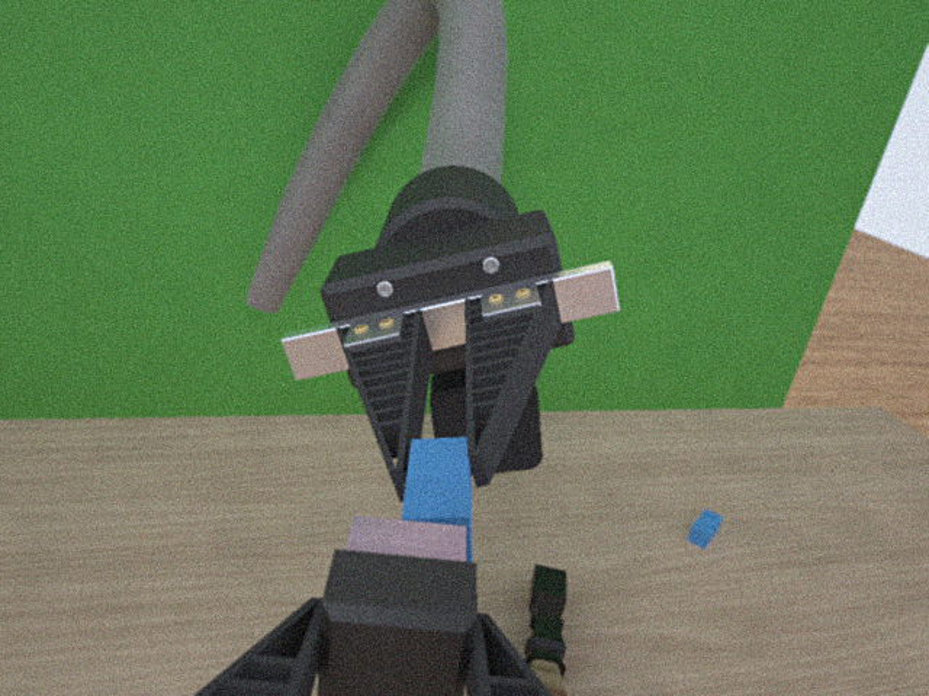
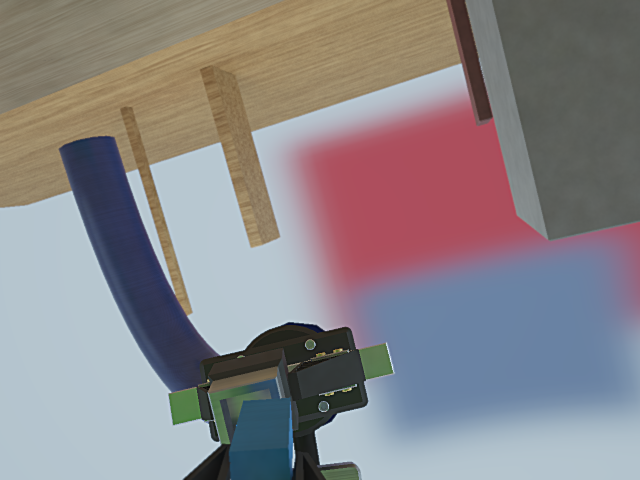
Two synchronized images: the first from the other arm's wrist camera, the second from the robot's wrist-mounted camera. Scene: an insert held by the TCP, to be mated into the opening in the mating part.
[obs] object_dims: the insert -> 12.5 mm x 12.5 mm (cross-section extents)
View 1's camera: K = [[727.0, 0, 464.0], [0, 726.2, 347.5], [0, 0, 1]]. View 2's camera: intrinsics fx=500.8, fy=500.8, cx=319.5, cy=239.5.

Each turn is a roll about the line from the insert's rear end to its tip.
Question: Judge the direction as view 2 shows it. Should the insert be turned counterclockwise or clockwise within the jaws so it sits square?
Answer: Clockwise
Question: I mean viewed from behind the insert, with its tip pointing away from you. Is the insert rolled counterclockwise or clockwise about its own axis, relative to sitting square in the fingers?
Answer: Counterclockwise
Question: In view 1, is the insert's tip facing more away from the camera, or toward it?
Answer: Toward
